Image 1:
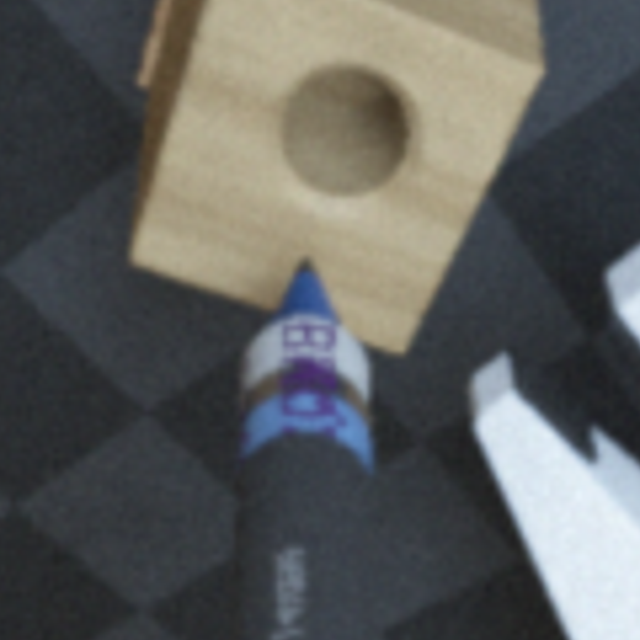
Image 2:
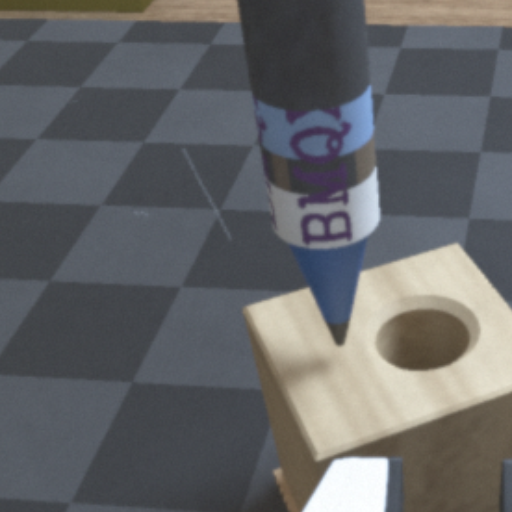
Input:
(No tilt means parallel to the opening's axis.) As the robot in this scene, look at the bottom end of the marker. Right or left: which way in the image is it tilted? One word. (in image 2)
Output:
left
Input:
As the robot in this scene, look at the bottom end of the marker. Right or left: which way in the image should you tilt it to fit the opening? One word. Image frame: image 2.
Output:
right
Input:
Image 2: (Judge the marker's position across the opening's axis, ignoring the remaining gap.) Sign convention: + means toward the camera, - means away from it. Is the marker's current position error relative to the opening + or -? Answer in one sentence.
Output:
The error is +.
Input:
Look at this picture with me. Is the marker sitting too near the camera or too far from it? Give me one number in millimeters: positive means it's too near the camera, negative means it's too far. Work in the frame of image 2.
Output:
+4.4 mm
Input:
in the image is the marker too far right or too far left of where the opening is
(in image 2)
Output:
too far left
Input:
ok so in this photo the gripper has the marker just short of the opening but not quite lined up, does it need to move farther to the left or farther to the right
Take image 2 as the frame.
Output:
farther to the right
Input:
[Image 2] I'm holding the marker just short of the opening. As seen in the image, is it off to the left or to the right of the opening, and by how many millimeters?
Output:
To the left, 12.9 mm
